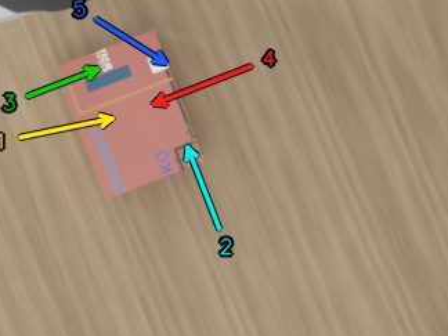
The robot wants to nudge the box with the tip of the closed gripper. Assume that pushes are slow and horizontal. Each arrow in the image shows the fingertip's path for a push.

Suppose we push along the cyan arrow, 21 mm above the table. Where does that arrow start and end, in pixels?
From (219, 228) to (187, 147)

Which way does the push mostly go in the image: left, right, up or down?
up

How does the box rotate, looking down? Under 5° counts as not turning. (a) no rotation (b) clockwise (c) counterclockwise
c
